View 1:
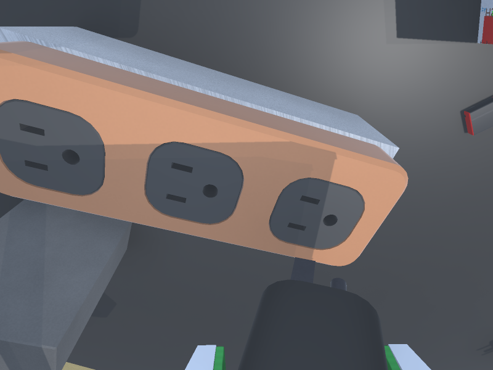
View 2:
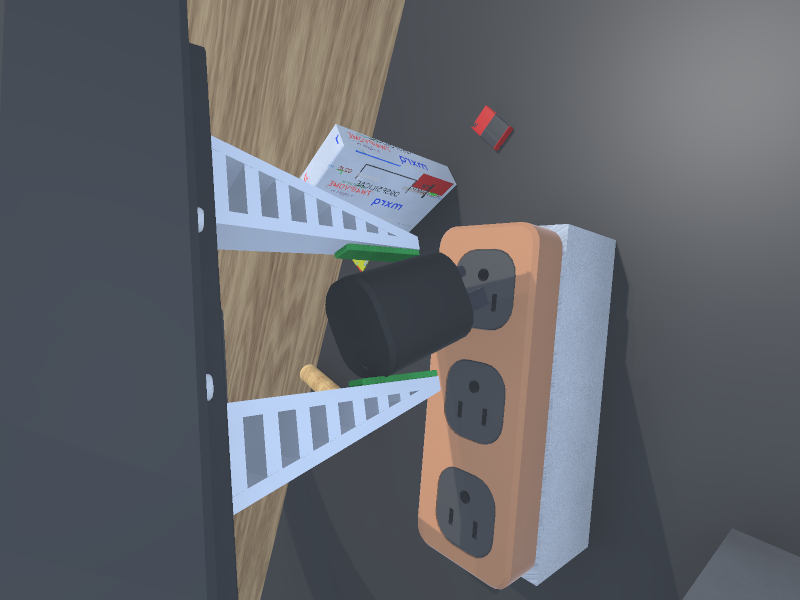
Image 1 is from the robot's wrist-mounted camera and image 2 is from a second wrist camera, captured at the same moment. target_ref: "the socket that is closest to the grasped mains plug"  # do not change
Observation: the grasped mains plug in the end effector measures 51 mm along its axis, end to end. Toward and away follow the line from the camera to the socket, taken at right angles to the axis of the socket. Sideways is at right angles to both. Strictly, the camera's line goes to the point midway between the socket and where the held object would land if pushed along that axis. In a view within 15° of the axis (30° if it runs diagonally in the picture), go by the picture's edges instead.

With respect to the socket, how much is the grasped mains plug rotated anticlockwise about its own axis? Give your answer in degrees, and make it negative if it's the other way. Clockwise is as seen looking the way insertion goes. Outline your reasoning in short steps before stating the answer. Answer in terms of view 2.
Across its leading end, its midline runs from [459, 265] to [475, 307]
Matched to the socket, that would run from [464, 264] to [469, 308]
So it's rolled about 17° anticlockwise
So: 17
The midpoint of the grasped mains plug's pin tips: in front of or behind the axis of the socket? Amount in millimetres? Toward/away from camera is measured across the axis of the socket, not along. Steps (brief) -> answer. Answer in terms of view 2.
View 2: leading end at [467, 286], socket at [482, 289]
View 1: leading end at [319, 278], socket at [315, 216]
Let g be the gap along the axis, d the offset away from view 2's camera, and s the offset downward in view 2
s ≈ -0.5 mm
In view 2 it looks 5.4 mm out along the axis: 0.6 g + 0.8 d = 5.4
In view 1 it looks 19.0 mm out along the axis: 0.64 g - 0.58 d - 0.51 s = 19.0
Solving: g = 21.1 mm, d = -9.1 mm
So: in front, 9.1 mm
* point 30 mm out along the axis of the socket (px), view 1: [339, 282]
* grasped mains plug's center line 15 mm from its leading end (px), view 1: [316, 317]
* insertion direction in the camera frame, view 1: [-0.01, -0.51, 0.86]
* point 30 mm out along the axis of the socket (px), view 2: [431, 284]
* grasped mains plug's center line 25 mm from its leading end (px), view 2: [419, 305]
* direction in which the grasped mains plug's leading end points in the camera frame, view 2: [0.71, -0.27, 0.65]
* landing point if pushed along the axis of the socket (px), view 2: [501, 289]
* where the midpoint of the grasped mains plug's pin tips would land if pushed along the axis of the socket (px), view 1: [306, 235]
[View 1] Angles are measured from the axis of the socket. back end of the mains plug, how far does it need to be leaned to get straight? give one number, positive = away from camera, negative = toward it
+11°
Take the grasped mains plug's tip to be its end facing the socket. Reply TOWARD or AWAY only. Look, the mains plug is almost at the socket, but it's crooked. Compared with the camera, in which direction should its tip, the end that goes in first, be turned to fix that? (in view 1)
TOWARD
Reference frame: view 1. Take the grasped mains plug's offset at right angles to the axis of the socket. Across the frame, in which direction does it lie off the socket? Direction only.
left
